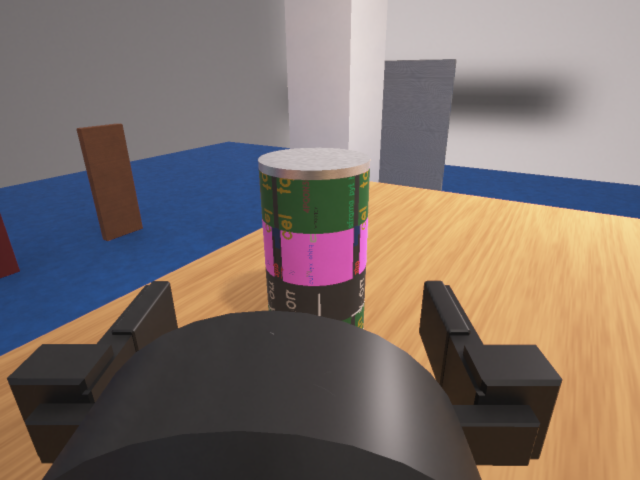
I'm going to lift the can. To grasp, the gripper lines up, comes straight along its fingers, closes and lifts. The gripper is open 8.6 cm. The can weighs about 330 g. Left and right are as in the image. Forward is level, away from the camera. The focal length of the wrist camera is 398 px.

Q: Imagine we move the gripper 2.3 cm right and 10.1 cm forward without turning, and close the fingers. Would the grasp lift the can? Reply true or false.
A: false
